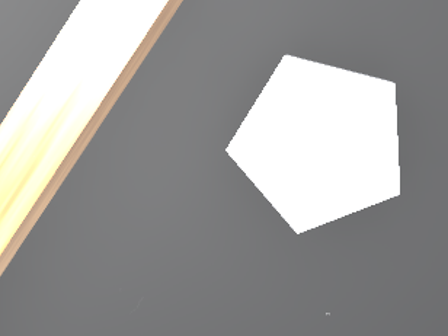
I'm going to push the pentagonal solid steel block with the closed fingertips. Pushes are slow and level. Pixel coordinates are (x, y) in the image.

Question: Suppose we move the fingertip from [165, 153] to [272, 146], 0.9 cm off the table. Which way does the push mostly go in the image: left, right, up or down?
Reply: right

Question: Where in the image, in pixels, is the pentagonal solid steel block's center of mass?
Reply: [320, 140]

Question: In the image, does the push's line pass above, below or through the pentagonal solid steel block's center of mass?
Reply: Through it

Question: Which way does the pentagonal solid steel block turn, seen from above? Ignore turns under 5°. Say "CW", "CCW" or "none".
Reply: none
